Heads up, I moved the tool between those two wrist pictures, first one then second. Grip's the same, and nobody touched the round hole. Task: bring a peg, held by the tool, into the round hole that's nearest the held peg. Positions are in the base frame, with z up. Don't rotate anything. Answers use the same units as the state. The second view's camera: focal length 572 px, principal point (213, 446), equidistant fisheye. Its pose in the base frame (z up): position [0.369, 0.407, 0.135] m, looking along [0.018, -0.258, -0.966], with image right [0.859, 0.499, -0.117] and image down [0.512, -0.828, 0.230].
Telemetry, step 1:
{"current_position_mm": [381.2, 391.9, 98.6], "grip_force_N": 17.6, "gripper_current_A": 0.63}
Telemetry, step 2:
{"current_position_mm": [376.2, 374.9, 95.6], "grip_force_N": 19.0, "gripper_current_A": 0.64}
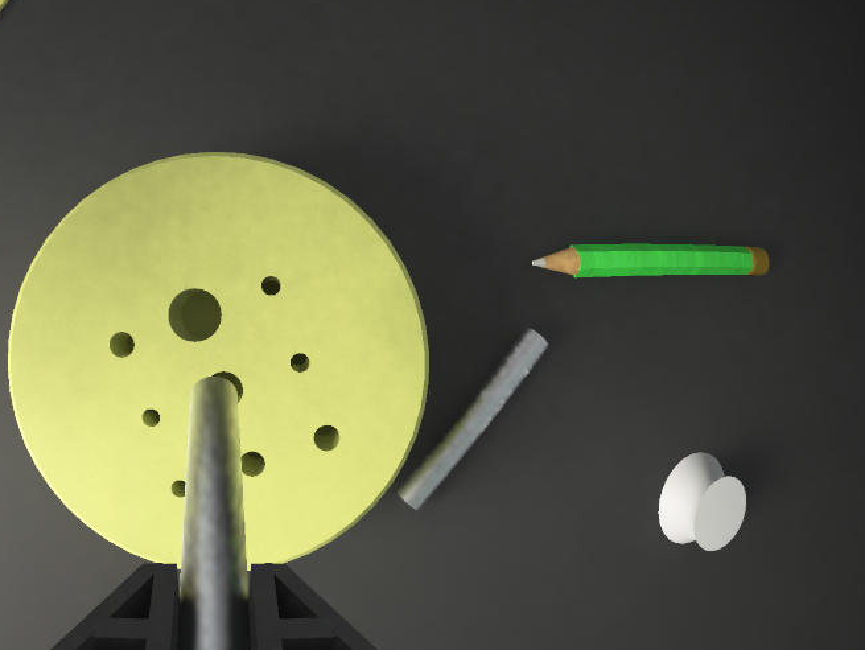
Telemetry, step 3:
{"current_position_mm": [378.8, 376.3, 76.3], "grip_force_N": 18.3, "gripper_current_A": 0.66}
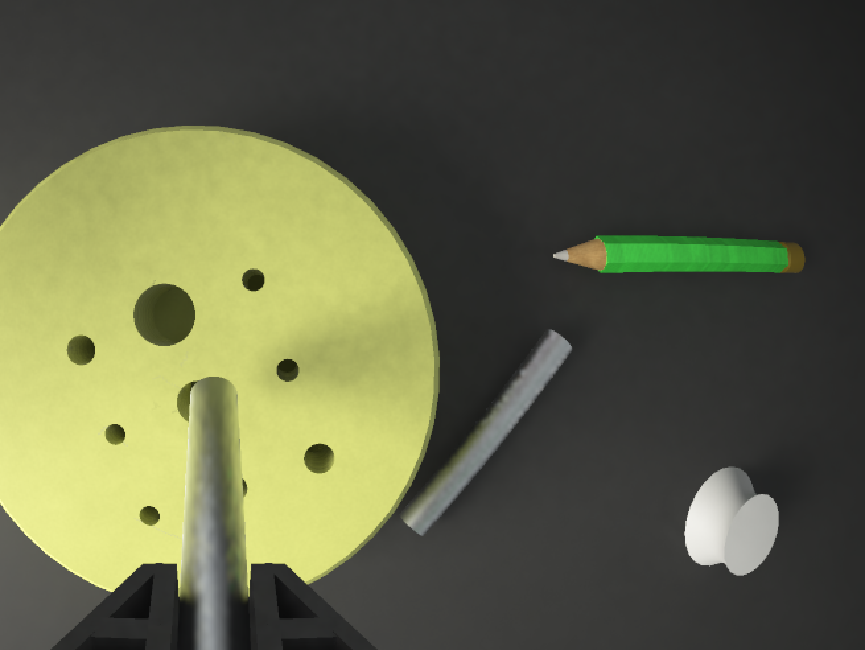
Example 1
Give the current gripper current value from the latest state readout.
0.66 A

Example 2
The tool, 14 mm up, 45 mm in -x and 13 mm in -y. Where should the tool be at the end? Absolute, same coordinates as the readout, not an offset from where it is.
[333.8, 363.3, 90.3]

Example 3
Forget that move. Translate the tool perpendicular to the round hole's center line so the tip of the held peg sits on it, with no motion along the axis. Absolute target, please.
[376.7, 372.0, 76.3]
